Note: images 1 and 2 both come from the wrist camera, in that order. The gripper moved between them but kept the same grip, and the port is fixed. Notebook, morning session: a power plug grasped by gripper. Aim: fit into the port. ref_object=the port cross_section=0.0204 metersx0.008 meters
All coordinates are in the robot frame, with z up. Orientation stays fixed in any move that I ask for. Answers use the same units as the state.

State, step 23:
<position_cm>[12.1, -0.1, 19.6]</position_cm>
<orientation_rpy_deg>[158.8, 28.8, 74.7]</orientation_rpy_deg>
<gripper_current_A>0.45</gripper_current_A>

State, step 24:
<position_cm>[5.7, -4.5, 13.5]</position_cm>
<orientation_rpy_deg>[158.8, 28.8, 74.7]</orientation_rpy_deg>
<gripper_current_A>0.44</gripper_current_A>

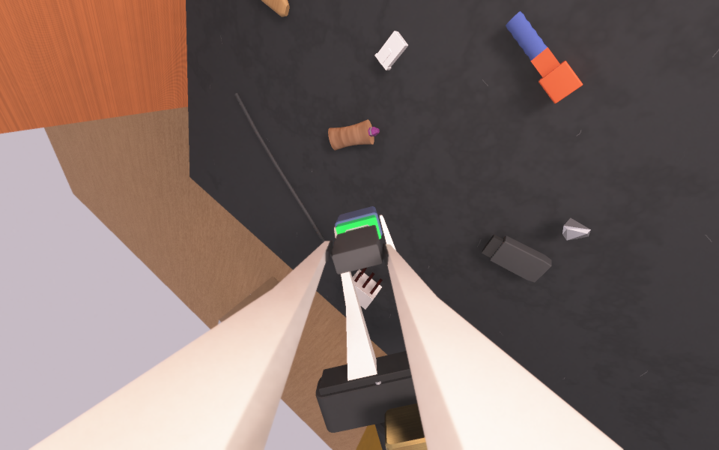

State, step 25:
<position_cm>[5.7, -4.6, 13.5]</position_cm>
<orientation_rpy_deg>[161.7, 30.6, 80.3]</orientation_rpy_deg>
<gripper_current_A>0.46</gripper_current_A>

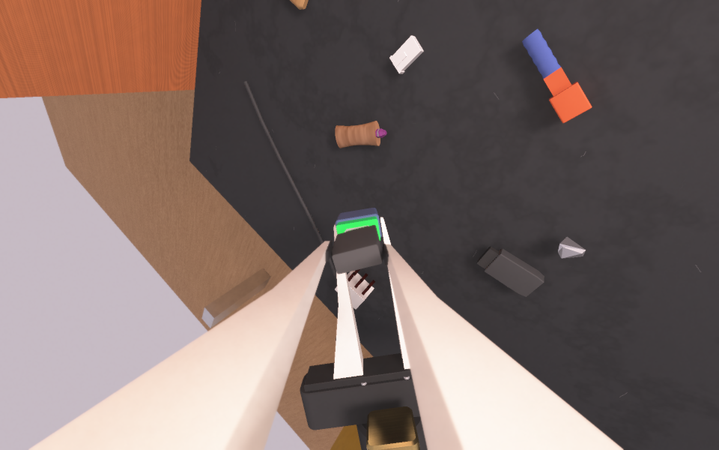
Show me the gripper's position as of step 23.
[12.1, -0.1, 19.6]
